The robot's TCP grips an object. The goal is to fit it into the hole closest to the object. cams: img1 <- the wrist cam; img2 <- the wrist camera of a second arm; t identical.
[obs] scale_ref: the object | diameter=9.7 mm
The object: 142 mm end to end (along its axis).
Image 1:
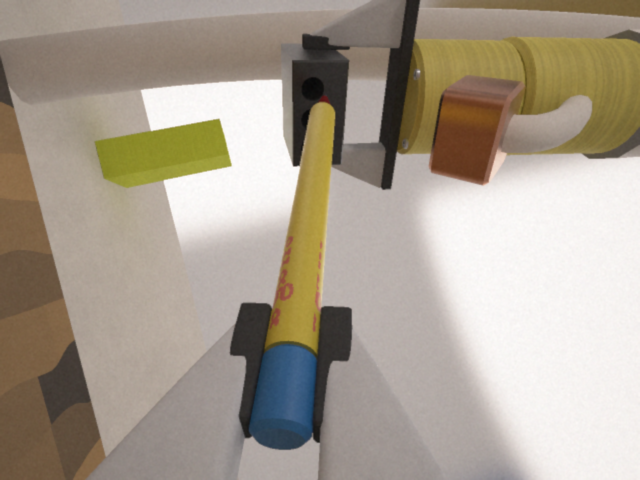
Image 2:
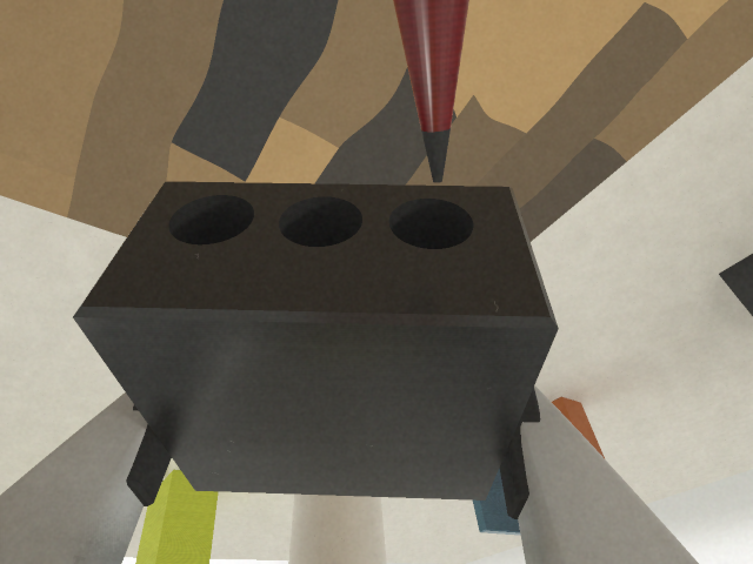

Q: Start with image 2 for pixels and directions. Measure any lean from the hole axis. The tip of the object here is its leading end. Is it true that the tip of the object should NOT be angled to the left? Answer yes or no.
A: no

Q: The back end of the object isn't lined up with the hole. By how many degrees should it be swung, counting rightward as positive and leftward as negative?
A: +8°

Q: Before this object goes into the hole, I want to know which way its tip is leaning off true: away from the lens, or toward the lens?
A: Toward the lens

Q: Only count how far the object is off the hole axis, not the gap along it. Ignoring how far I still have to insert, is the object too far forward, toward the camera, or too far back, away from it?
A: It's too far forward.
